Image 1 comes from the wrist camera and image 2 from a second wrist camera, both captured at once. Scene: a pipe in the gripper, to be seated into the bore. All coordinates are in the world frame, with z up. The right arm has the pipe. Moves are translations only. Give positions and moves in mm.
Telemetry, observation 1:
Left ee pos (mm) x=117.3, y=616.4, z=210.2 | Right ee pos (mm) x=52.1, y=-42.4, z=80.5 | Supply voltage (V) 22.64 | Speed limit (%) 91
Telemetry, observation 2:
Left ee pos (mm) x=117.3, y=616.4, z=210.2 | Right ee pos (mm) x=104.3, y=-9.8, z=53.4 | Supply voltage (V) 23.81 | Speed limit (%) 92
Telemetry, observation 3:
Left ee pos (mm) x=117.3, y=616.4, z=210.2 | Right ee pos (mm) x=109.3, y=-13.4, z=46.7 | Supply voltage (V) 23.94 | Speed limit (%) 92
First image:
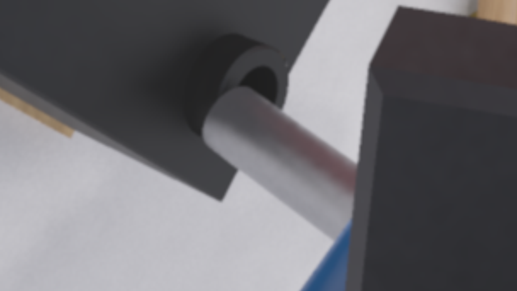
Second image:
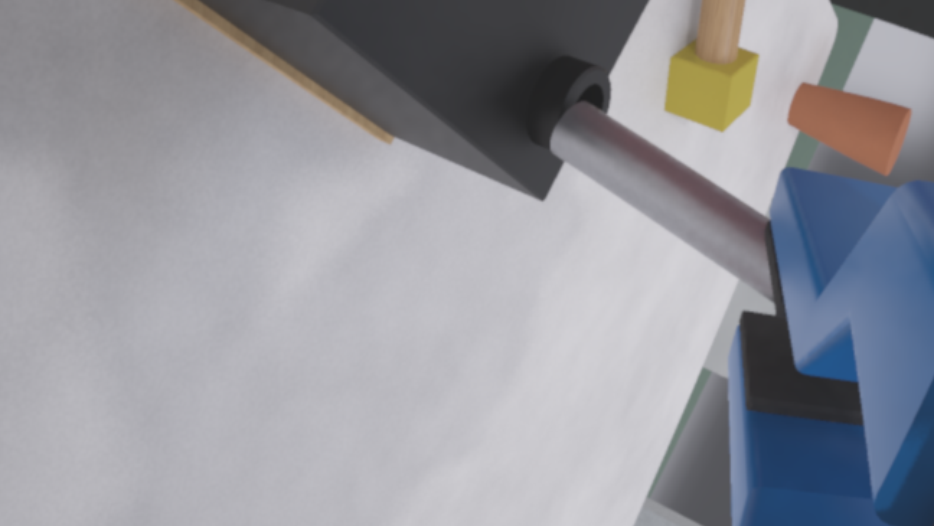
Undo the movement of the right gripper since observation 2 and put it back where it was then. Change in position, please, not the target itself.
x=-5.0, y=3.6, z=6.7
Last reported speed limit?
92%
